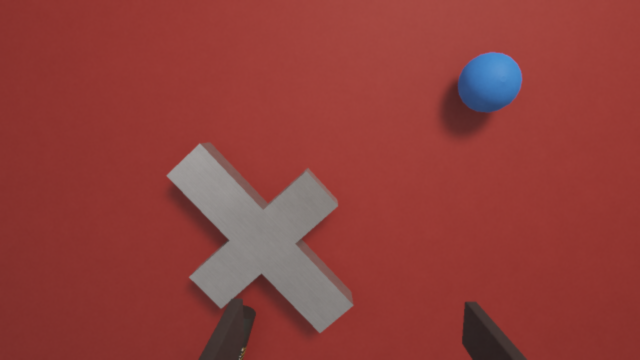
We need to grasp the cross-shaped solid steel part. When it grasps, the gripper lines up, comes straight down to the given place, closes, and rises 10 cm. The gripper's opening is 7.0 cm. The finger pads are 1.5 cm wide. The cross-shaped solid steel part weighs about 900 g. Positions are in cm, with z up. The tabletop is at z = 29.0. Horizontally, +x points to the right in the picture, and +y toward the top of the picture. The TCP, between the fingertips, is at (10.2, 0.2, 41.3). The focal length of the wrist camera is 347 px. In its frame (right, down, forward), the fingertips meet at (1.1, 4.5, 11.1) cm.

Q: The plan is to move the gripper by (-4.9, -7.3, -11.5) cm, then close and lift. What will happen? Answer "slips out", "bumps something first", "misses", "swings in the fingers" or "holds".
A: bumps something first
